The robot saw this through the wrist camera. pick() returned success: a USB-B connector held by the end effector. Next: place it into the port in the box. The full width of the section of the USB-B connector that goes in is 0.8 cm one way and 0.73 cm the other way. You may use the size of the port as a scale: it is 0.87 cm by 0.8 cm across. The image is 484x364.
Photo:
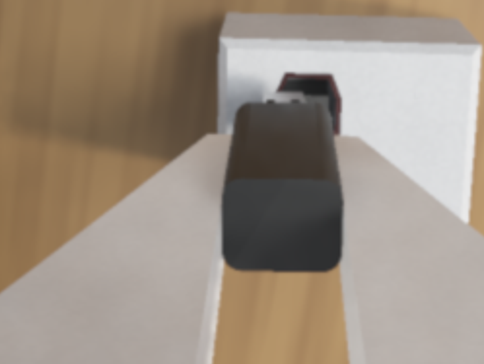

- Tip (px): (282,115)
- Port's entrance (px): (307,104)
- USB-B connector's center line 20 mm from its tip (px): (282,155)
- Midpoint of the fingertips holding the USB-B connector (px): (282,161)
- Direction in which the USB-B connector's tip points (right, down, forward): [0.06, -0.24, 0.97]
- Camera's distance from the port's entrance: 16.2 cm
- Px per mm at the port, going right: 6.7
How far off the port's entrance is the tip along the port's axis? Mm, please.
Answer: Unclear from nearly end-on: roughly 0 to 7 mm. A look from the side would help.
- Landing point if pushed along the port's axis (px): (282,110)
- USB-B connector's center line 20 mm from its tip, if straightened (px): (282,155)
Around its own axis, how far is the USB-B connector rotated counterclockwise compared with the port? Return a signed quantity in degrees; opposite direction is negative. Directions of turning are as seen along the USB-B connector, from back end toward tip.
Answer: 1.1
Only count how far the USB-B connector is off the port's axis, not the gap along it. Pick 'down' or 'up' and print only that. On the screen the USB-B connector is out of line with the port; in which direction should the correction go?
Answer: up
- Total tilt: 0.0°
